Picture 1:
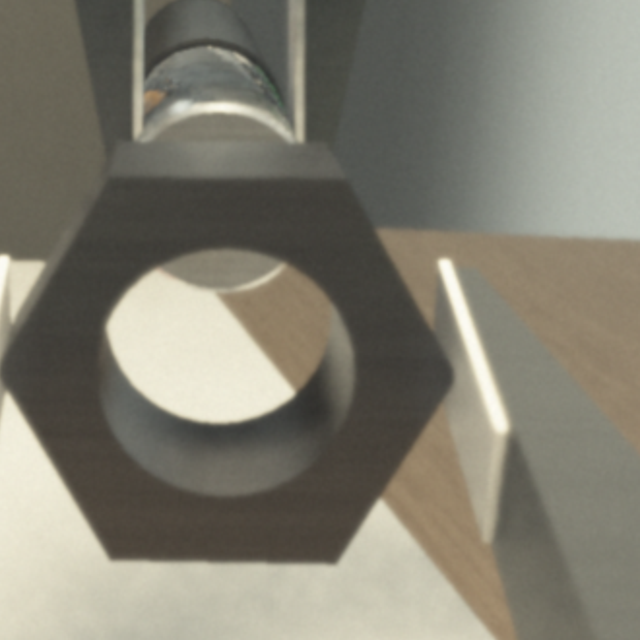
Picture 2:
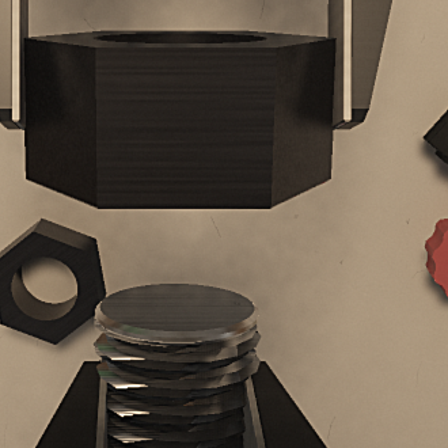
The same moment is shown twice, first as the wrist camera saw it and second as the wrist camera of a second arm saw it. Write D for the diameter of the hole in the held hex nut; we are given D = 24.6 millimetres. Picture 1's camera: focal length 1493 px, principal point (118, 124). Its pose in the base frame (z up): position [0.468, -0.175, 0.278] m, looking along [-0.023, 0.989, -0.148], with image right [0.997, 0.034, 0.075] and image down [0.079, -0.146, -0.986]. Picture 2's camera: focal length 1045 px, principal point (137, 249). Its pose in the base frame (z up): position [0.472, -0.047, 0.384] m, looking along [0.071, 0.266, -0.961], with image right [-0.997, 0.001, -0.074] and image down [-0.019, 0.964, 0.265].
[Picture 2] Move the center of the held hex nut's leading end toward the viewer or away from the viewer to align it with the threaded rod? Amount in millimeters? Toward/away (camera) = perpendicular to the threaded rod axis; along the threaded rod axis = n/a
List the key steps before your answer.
Leading end at (178, 180), threaded rod at (176, 305)
Gap along the axis ≈ 16.1 mm
Pushed straight on, it lands at (177, 286)
Its miss has a component of 19.2 px away from the viewer
Scale that way ≈ 2.06 px/mm
Offset = 19.2 / 2.06 = 9.3 mm
Answer: 9.3 mm toward
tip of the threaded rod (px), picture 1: (218, 200)
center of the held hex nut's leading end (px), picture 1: (218, 314)
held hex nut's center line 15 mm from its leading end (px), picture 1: (223, 356)
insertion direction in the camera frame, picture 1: [0.03, -0.15, 0.99]
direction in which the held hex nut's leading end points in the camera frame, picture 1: [0.04, -0.15, 0.99]
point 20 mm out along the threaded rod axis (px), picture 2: (178, 165)
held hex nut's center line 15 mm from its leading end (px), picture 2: (179, 76)
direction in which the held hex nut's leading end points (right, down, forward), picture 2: [0.00, 0.97, 0.26]
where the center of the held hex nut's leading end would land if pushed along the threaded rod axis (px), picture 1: (214, 276)
